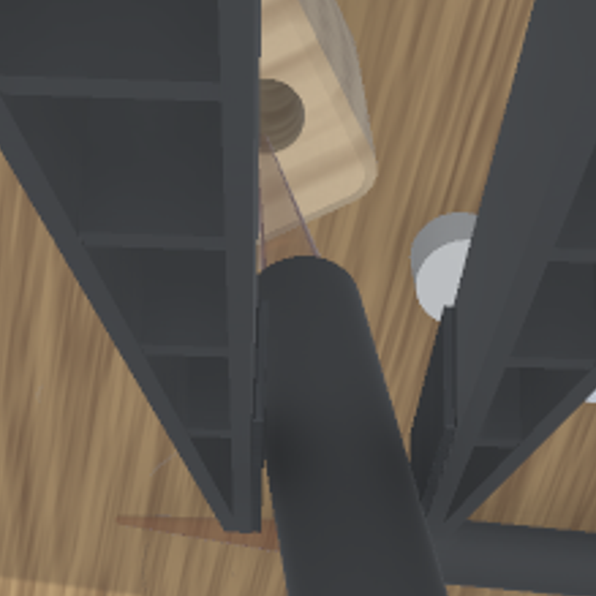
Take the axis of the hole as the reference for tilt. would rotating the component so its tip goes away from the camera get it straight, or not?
yes
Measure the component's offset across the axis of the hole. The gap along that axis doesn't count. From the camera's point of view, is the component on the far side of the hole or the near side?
The near side
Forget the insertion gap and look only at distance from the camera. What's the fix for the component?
Move it away from the camera.
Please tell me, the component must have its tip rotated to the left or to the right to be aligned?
To the right.
